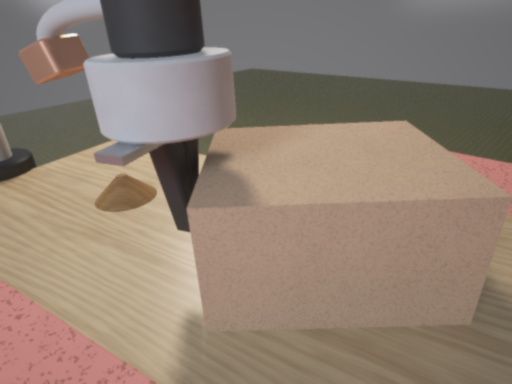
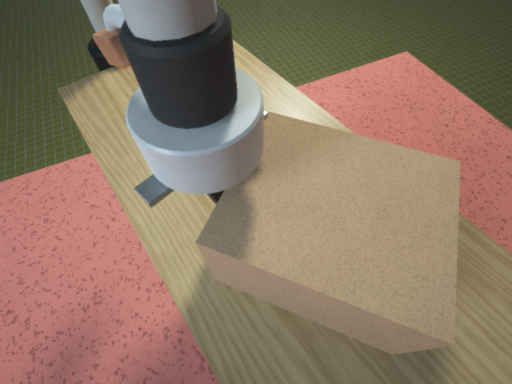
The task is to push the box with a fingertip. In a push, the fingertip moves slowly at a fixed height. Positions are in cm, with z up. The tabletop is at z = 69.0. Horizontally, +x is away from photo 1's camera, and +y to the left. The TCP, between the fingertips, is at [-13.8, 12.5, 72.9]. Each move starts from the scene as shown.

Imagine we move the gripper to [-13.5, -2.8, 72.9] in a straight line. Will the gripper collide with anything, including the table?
Yes.

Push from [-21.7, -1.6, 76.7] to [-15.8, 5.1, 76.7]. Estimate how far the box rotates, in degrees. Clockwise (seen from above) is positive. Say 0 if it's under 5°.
21

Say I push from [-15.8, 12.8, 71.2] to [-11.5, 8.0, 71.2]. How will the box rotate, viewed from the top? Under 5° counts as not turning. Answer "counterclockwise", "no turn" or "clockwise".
clockwise

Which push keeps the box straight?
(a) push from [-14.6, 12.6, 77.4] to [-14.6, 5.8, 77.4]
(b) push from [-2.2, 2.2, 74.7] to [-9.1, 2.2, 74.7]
(b)

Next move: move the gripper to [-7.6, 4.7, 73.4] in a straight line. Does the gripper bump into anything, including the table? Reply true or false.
true

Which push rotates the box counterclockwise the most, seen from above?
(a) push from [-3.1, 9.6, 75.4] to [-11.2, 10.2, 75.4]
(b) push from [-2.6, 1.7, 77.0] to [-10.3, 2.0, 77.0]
(a)
